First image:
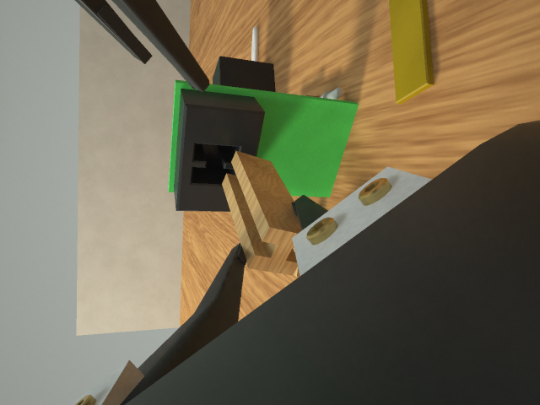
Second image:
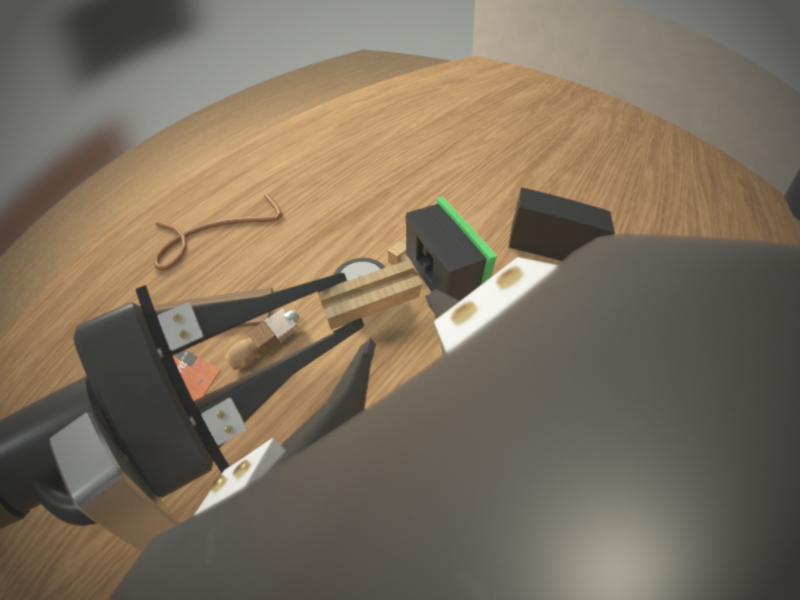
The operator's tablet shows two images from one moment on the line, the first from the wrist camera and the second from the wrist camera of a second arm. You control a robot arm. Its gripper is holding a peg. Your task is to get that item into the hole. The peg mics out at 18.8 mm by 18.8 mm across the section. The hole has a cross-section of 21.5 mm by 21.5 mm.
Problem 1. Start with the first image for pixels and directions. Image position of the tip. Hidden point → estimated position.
[246, 172]
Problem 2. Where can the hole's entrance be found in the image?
[215, 165]
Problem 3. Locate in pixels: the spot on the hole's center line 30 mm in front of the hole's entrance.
[225, 197]
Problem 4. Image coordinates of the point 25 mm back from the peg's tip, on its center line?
[258, 199]
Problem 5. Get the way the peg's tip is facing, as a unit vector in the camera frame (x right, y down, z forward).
[-0.26, -0.53, 0.81]
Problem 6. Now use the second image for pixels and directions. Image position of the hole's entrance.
[424, 259]
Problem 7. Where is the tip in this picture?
[414, 278]
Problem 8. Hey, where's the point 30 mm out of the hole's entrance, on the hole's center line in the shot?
[379, 274]
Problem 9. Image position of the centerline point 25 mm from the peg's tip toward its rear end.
[378, 291]
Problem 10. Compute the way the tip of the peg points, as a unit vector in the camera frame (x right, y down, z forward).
[0.91, -0.34, 0.24]
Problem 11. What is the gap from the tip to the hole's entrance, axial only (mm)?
6.6
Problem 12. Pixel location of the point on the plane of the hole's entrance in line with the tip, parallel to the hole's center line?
[423, 275]
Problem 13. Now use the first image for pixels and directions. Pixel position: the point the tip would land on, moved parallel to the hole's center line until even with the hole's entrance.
[243, 166]
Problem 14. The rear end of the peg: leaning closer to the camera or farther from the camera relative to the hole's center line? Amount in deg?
0 degrees
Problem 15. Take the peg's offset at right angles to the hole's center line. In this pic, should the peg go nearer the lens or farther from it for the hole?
Nearer
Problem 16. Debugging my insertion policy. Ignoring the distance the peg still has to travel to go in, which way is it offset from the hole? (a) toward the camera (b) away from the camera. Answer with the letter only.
b
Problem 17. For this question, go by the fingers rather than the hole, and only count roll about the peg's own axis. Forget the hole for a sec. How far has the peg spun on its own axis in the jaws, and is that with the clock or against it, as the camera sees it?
31 degrees against the clock
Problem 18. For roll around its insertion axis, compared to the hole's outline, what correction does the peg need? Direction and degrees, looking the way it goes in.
Counterclockwise 14°
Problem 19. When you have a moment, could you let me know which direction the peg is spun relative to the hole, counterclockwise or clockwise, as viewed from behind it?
Clockwise
